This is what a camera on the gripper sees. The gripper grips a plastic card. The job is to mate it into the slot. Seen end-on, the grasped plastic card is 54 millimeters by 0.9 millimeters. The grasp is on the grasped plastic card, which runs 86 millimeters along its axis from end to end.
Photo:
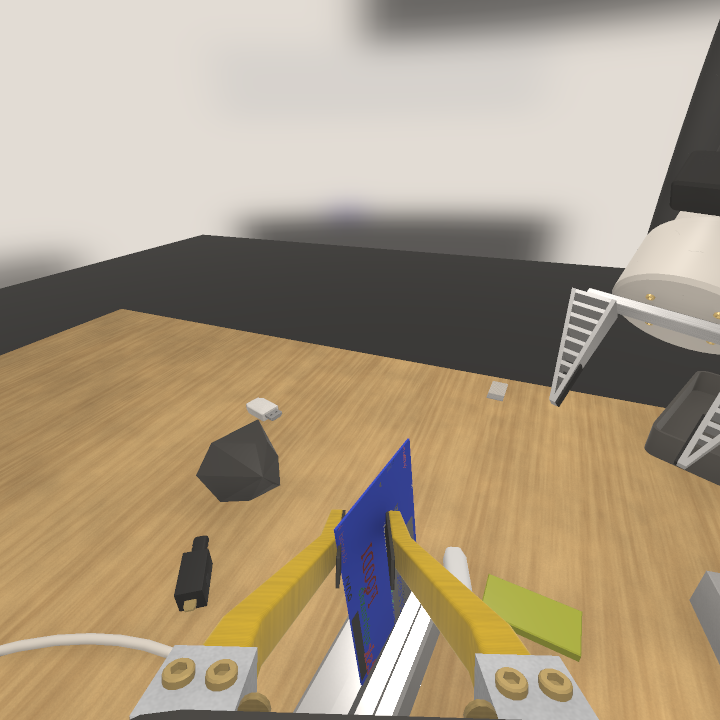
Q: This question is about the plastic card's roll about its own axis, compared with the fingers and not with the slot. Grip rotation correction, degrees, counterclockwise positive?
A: +31°
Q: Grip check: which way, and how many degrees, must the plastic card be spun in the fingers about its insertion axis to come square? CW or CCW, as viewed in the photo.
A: CCW 31°
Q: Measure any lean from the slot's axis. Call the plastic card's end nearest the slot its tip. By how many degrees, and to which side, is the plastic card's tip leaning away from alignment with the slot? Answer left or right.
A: 5 degrees, right
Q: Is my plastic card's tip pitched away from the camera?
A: No.
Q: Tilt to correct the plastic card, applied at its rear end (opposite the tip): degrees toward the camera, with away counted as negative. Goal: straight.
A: 3°
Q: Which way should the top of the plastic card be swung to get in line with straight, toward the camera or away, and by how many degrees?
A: Toward the camera, 3°
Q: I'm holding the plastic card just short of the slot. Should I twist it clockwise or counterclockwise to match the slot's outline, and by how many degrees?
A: Counterclockwise, 2 degrees.
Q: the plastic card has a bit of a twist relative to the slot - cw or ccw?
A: cw
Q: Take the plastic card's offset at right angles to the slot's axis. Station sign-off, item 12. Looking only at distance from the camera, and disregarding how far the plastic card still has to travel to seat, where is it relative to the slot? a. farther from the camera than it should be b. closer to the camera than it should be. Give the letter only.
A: a
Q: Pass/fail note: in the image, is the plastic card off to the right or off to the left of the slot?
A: Off to the right
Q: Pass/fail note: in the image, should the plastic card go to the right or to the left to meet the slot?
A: To the left
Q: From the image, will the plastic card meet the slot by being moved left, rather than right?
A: Yes
